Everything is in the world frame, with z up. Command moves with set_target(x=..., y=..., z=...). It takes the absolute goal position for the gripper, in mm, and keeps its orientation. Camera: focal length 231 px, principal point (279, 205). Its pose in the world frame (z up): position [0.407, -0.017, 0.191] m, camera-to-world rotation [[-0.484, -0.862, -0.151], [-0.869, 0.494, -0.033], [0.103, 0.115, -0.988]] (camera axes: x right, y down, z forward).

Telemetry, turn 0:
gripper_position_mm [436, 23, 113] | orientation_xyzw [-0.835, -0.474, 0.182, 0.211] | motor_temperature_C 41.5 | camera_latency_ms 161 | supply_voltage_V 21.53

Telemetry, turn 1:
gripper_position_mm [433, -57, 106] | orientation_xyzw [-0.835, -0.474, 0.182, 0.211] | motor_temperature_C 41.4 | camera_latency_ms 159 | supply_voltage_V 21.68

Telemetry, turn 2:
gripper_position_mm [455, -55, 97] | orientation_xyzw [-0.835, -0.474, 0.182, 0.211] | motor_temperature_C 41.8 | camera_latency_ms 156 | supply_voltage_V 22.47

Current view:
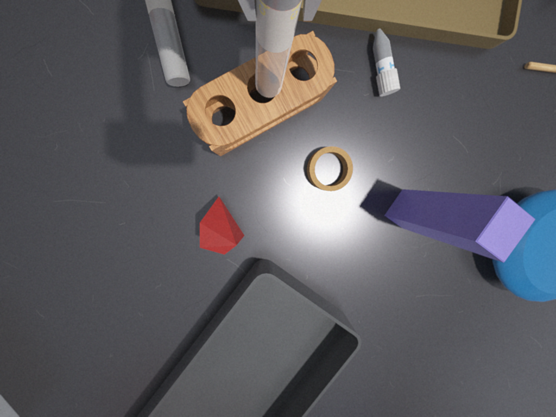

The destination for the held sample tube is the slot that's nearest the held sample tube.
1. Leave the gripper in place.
set_target(x=455, y=-55, z=97)

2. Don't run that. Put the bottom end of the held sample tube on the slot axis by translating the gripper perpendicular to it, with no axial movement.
set_target(x=456, y=-51, z=97)

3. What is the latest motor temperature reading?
41.8 C
